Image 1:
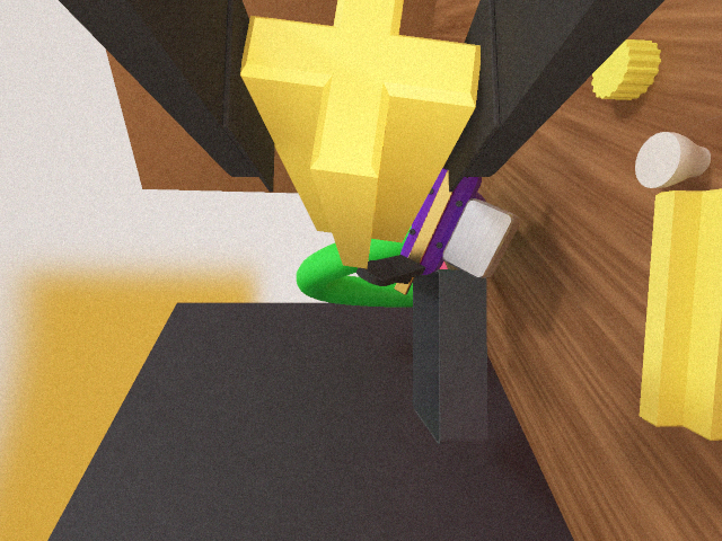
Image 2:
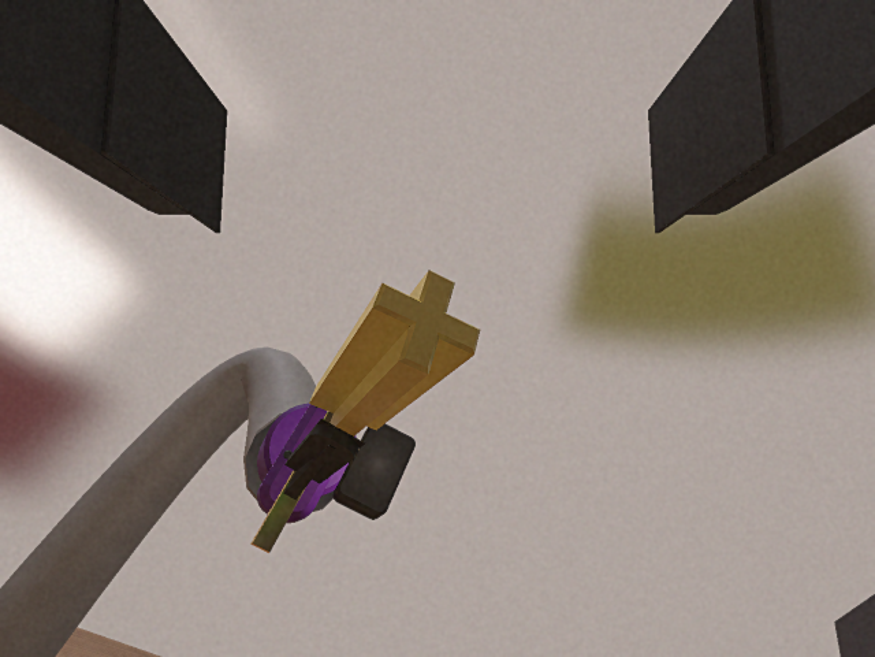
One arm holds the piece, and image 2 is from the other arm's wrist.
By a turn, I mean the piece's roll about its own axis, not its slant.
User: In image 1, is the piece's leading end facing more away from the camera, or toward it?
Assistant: Away
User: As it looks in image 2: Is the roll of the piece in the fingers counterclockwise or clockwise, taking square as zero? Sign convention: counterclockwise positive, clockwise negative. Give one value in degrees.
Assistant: 8
